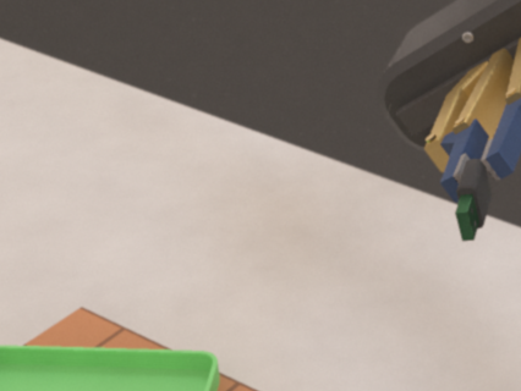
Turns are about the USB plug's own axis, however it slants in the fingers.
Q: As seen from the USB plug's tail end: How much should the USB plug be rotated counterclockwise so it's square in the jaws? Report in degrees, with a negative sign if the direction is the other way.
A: -23.2

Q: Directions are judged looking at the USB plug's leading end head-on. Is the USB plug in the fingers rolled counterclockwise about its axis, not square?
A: No
